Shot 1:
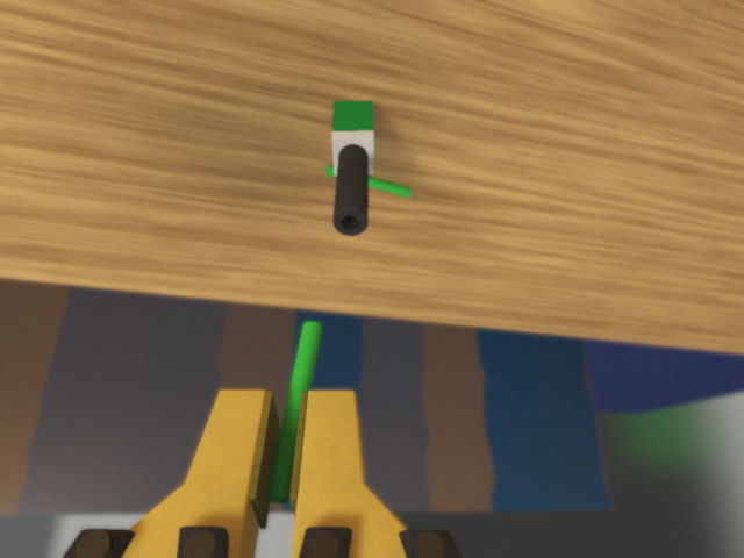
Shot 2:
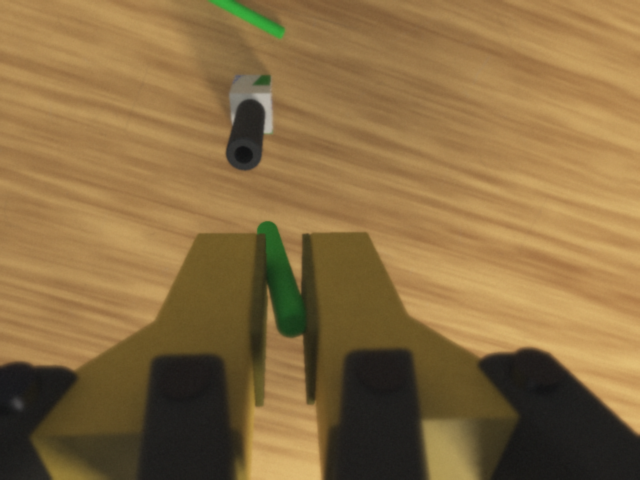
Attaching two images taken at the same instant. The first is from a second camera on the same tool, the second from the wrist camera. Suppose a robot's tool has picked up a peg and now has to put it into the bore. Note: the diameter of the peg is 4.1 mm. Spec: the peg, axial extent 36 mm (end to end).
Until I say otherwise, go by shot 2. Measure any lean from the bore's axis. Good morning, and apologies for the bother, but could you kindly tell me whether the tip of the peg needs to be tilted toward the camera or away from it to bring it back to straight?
Toward

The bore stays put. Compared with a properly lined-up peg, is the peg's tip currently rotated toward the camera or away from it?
The tip is rotated 14° away from the camera.

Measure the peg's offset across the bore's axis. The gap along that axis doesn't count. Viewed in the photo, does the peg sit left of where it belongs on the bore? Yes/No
No

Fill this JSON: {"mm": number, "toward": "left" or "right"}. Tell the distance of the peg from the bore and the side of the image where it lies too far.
{"mm": 7, "toward": "right"}

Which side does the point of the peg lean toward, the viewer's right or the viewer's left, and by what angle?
The viewer's left, 5°

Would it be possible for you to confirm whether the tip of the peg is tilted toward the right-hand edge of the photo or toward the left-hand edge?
It is tilted toward the left-hand edge.
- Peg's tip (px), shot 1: (313, 324)
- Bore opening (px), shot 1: (350, 223)
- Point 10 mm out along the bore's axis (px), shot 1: (349, 247)
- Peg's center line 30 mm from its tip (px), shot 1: (283, 467)
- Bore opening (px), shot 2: (243, 154)
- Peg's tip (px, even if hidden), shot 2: (267, 230)
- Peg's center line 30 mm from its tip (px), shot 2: (287, 302)
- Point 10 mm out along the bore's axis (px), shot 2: (240, 171)
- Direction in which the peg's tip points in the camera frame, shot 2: [-0.20, -0.34, 0.92]
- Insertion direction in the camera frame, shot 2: [-0.07, -0.56, 0.83]
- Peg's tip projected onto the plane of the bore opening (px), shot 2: (270, 156)
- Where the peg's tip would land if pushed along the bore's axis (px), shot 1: (324, 222)
